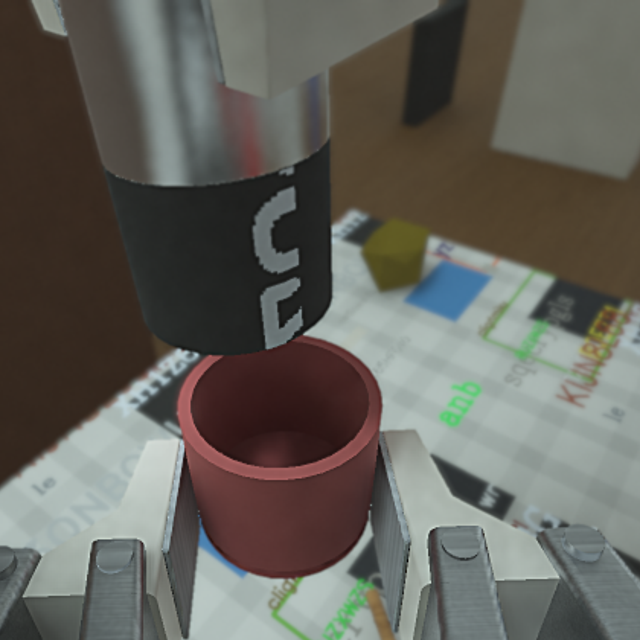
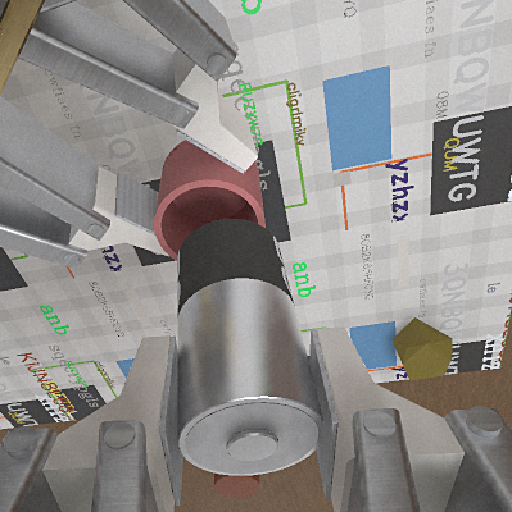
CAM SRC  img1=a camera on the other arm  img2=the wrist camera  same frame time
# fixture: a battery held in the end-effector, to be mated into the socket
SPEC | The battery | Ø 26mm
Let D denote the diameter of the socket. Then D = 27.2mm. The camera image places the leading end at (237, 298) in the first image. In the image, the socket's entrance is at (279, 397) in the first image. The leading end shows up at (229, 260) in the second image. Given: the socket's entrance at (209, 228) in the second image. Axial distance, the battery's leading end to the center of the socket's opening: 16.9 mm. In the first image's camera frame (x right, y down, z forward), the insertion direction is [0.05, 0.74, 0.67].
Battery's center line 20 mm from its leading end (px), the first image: (217, 152)
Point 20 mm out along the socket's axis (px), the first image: (274, 288)
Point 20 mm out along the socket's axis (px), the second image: (209, 275)
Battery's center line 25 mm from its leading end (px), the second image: (238, 334)
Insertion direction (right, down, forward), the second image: [-0.01, -0.66, 0.75]
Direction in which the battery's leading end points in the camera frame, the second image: [-0.07, -0.66, 0.75]
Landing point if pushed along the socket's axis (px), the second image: (227, 220)
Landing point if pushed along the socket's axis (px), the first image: (246, 387)
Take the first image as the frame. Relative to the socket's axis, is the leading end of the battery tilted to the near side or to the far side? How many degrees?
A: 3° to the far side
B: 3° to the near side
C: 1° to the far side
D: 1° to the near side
B
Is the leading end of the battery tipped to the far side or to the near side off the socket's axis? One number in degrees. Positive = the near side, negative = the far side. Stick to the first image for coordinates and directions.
3
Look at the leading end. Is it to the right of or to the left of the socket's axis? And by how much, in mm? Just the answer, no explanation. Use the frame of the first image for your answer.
Left, 5.0 mm
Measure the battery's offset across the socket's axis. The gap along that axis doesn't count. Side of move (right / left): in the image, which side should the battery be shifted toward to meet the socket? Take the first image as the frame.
Right
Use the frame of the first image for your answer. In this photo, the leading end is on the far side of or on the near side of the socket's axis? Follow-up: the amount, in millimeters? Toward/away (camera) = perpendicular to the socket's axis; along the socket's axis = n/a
Far side, 2.7 mm
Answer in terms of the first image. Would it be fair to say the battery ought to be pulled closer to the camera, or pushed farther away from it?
pulled
